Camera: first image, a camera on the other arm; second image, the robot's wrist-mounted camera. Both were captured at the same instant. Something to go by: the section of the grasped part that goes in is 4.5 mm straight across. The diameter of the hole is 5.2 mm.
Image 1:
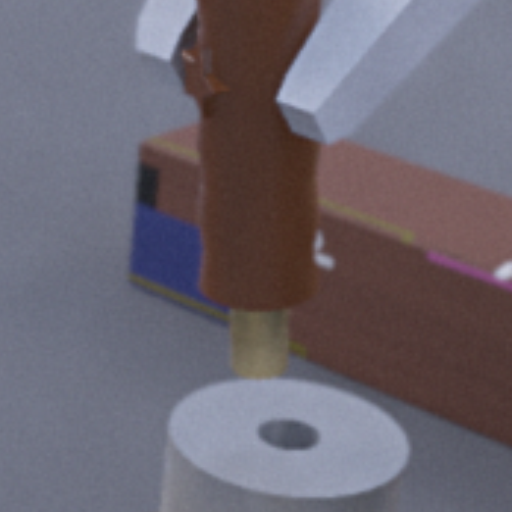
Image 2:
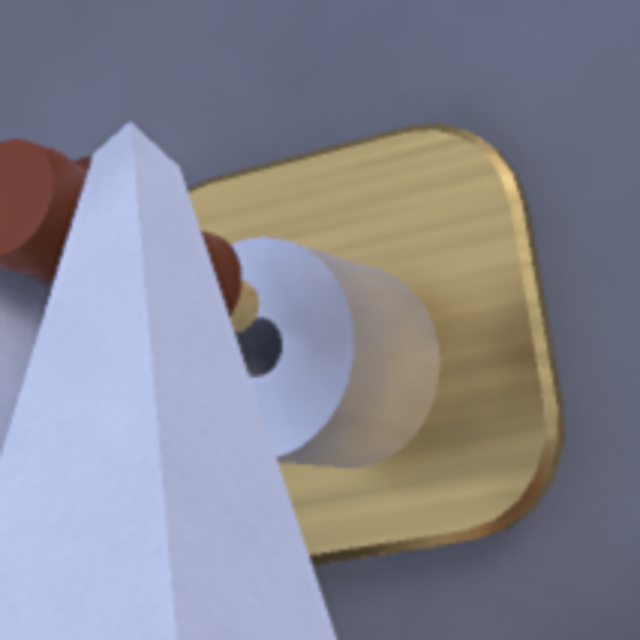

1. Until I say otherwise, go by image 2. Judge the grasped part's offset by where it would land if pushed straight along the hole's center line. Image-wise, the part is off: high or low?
High
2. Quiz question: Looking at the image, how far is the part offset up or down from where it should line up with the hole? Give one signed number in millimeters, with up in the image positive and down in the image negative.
+2.9 mm
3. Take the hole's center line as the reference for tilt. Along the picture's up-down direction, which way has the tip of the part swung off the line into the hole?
Downward
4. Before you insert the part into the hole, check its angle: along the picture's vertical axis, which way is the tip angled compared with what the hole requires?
Down
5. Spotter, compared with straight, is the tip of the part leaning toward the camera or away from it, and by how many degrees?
Toward the camera, 2°
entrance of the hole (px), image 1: (289, 434)
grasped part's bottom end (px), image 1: (259, 366)
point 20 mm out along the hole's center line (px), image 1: (320, 199)
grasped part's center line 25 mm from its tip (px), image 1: (258, 59)
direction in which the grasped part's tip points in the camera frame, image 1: [0.00, 0.87, 0.50]
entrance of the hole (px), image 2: (256, 346)
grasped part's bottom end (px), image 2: (237, 307)
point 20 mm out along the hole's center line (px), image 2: (133, 322)
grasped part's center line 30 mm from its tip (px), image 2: (32, 209)
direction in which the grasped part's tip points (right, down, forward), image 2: [0.47, 0.42, 0.78]
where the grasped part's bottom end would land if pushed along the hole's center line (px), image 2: (269, 314)
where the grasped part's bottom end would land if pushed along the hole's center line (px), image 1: (251, 430)
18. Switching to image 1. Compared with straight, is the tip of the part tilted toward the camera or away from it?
The tip is tilted 3° away from the camera.
